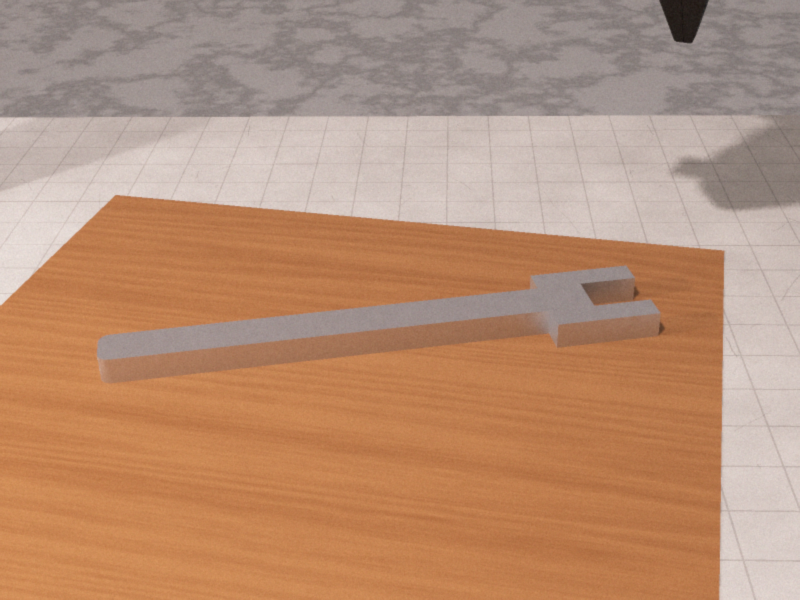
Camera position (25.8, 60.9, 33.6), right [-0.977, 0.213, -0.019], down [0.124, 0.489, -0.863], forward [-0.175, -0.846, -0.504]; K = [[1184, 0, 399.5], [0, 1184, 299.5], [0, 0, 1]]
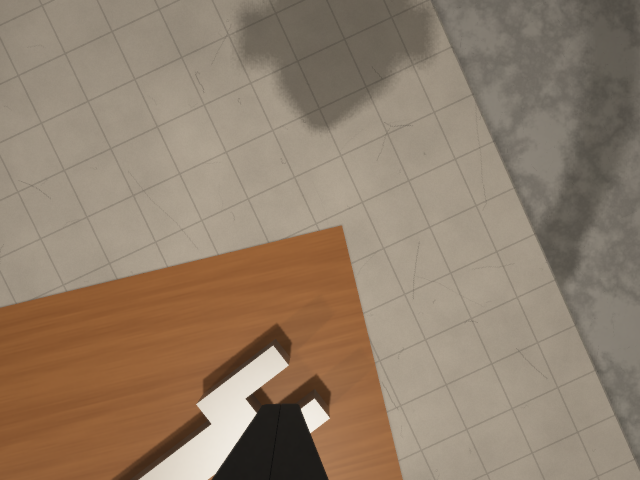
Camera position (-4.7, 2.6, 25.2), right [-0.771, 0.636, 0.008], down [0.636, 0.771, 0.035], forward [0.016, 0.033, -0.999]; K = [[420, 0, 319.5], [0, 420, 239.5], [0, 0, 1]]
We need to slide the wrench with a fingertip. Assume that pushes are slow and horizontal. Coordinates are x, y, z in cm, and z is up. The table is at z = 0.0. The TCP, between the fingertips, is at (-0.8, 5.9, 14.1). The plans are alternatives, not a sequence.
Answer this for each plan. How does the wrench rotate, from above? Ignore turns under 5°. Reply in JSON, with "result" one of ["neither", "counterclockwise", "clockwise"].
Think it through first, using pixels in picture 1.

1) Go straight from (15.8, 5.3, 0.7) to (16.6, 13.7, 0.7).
Center of mass: (404, 326)
Path: (374, 298) to (392, 384)
Looking along the push, its line passes 1.3 cm right of the center of mass.
Pushing on the right turns it counterclockwise.
Answer: {"result": "counterclockwise"}

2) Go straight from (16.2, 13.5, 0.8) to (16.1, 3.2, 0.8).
Center of mass: (404, 326)
Path: (399, 380) to (362, 280)
Looking along the push, its line passes 1.3 cm left of the center of mass.
Pushing on the left turns it clockwise.
Answer: {"result": "clockwise"}

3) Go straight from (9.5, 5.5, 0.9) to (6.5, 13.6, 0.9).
Center of mass: (404, 326)
Path: (484, 284) to (585, 353)
Looking along the push, its line passes 5.9 cm left of the center of mass.
Pushing on the left turns it clockwise.
Answer: {"result": "clockwise"}
